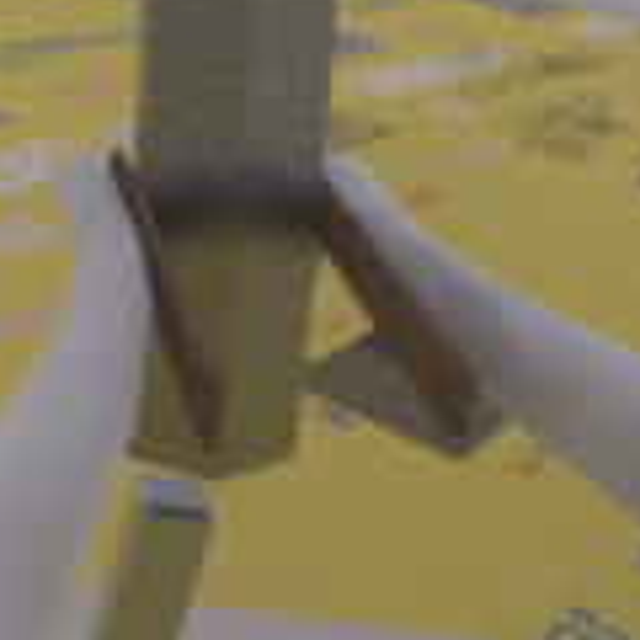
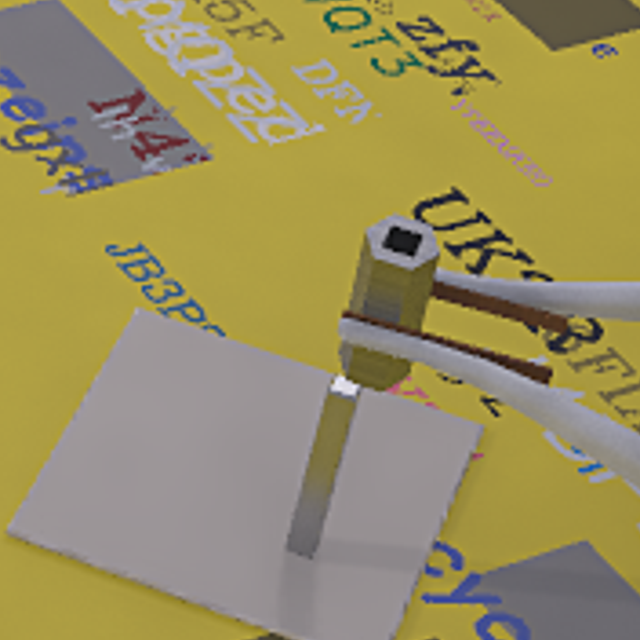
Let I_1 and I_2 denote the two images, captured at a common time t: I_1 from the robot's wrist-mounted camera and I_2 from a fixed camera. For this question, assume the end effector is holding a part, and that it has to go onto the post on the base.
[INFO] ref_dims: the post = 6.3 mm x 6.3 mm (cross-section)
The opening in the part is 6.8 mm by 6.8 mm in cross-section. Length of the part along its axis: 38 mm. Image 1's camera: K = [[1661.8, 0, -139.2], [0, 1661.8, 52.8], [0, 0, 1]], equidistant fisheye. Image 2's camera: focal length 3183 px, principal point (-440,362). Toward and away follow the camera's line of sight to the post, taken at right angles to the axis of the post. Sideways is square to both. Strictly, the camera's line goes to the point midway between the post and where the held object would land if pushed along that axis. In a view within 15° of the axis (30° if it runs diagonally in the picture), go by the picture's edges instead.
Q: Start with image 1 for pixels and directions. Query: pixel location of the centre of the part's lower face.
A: (205,437)
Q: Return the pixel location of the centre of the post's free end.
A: (176,491)
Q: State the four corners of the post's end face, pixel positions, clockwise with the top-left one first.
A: (143,471), (203,481), (211,512), (148,502)
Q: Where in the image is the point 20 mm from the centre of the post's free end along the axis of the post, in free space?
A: (238,272)
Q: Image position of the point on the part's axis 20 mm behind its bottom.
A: (224,197)
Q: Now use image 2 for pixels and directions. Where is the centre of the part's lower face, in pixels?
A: (373,365)
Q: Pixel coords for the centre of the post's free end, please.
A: (345,385)
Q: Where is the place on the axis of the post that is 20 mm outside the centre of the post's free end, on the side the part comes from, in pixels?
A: (365,312)
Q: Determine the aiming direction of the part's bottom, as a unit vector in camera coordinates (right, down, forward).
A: [0.04, 0.65, 0.76]
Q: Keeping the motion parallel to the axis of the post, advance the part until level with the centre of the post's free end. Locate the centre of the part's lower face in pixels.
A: (365,392)
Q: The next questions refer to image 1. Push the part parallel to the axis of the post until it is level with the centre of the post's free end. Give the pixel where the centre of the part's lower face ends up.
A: (181,518)
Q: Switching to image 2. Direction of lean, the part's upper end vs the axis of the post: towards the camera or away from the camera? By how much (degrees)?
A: 10 degrees towards
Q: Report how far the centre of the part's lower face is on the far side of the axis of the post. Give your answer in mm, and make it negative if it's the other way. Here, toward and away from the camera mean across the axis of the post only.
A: -1
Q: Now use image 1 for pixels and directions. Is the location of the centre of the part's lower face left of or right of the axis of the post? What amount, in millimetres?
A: 1 mm right
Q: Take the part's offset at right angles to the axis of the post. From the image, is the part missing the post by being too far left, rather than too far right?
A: No
